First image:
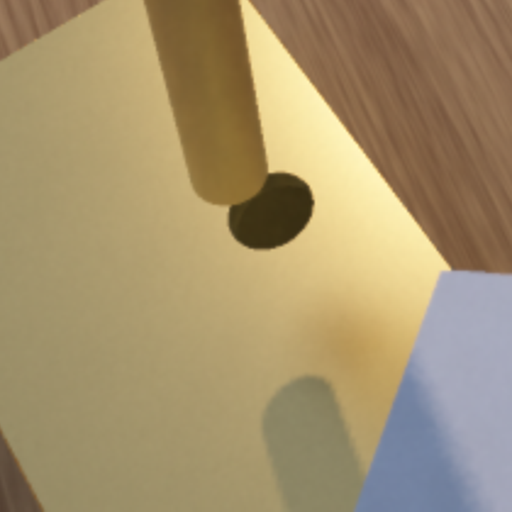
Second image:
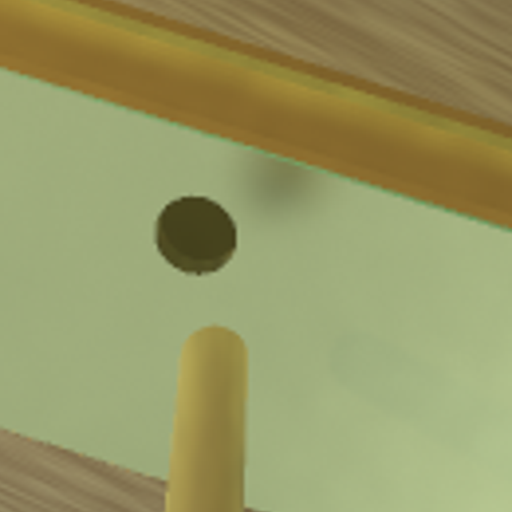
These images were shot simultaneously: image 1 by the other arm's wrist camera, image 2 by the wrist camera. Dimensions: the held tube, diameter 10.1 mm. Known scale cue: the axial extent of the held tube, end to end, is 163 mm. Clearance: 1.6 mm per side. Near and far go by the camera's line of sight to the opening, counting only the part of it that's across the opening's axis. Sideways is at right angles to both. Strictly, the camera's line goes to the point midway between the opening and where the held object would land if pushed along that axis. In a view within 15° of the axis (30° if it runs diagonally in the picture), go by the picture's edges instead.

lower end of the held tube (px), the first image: [229, 172]
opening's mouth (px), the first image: [271, 210]
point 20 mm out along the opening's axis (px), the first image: [230, 150]
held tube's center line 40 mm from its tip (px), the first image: [195, 12]
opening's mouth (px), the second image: [195, 235]
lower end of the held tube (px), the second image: [214, 358]
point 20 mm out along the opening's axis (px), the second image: [169, 297]
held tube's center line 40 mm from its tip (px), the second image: [206, 478]
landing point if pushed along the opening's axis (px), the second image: [248, 264]
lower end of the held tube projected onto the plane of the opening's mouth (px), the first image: [289, 260]
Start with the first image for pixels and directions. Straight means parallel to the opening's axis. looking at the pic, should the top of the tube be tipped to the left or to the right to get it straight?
left
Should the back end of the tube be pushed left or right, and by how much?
Left, 10°
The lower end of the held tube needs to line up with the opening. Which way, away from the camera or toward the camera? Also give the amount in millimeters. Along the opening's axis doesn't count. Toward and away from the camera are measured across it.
away, 9.4 mm
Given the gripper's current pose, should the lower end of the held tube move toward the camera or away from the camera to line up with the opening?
away
